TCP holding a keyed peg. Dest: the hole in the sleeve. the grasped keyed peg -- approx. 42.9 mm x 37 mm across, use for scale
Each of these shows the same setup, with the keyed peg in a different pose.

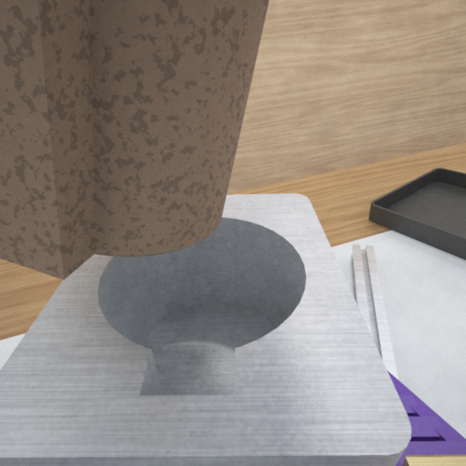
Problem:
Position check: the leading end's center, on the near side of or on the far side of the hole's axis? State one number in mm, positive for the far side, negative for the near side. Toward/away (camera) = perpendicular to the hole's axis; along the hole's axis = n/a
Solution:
10

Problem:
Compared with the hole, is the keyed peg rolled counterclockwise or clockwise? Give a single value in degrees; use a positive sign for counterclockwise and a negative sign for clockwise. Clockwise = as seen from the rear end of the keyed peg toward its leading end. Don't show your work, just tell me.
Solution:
-13
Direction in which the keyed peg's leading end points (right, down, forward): [-0.21, 0.84, 0.51]
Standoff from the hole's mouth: 11 mm

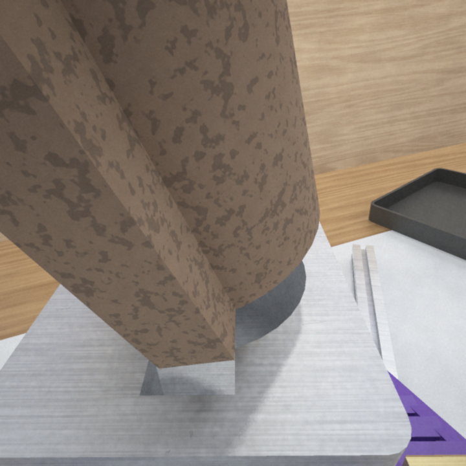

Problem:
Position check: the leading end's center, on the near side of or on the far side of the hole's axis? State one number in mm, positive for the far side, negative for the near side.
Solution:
-2

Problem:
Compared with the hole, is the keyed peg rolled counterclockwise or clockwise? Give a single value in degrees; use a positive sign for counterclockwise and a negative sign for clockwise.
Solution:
-3
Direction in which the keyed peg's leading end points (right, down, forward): [0.30, 0.69, 0.66]
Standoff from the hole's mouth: 10 mm

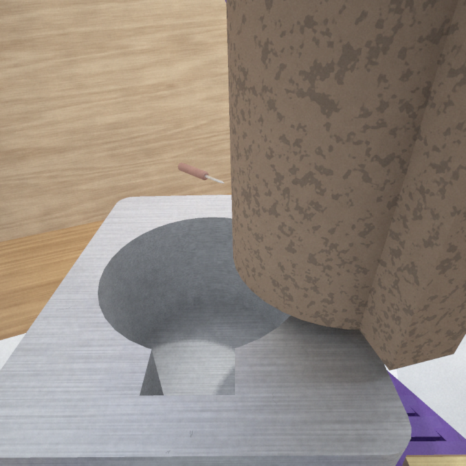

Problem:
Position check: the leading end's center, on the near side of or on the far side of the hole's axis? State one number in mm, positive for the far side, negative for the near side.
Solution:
3

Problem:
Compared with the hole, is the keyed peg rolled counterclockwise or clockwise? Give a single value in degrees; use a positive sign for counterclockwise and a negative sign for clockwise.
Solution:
14
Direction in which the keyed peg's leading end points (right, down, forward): [0.02, 0.84, 0.54]
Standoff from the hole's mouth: 2 mm

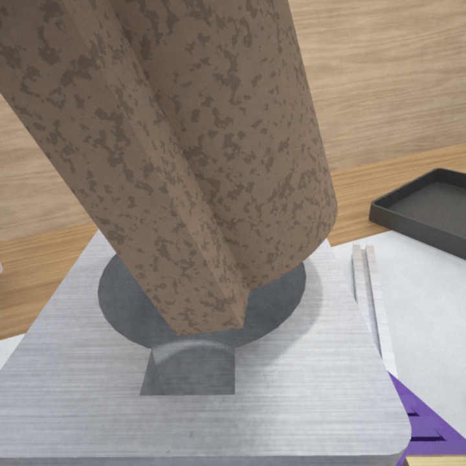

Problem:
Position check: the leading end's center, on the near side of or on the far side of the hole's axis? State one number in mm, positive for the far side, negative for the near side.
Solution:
2

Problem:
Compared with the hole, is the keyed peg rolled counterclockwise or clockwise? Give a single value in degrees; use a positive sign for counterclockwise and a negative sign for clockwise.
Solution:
-10
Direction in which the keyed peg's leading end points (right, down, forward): [0.37, 0.79, 0.48]
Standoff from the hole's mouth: 6 mm

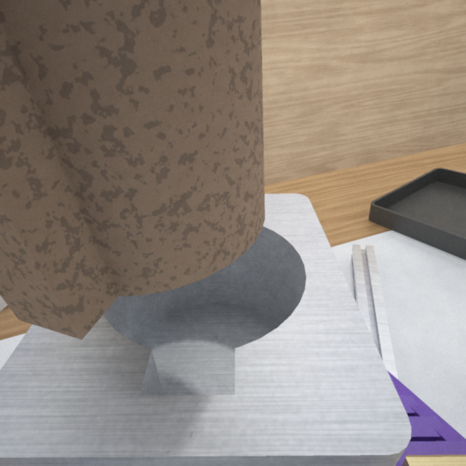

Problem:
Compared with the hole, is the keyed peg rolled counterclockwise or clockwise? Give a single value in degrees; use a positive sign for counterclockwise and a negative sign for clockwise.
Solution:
-20
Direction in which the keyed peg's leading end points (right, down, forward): [0.08, 0.81, 0.58]
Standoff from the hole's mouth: 11 mm

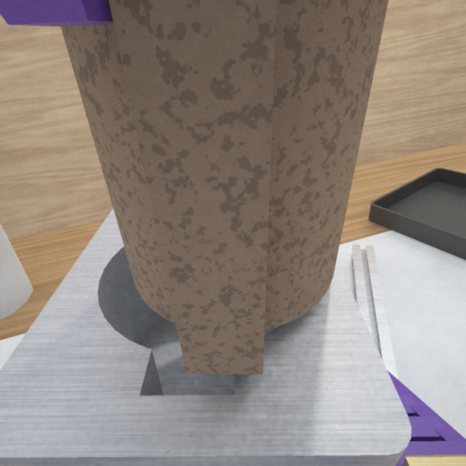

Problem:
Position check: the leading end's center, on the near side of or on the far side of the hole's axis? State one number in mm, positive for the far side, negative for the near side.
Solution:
-1

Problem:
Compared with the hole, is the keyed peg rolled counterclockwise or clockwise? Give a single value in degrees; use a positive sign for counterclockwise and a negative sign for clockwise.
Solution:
-3
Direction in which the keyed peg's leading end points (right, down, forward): [0.03, 0.83, 0.56]
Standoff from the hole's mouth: 2 mm

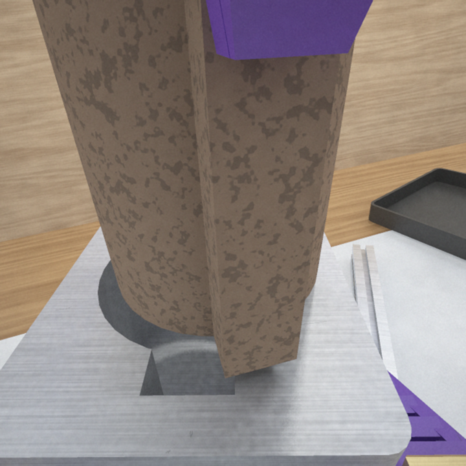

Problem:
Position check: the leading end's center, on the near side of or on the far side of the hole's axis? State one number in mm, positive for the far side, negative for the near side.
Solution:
-1

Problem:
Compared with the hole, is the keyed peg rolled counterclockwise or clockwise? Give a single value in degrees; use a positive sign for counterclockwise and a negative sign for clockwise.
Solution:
16
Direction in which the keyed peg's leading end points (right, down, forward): [0.02, 0.84, 0.54]
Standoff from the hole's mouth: 1 mm

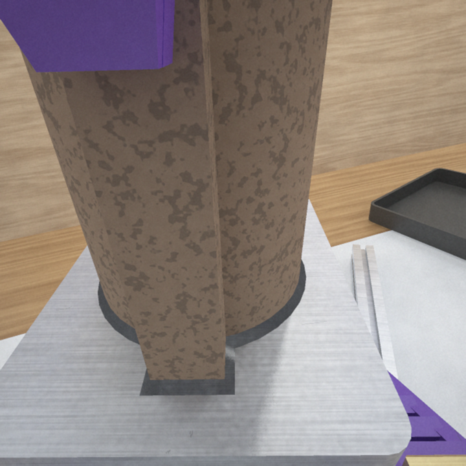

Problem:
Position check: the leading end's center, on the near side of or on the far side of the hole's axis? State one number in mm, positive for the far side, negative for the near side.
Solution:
0

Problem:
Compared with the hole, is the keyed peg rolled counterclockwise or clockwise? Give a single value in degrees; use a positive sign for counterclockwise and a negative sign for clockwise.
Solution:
0
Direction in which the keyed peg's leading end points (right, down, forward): [0.02, 0.84, 0.54]
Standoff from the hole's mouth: 0 mm
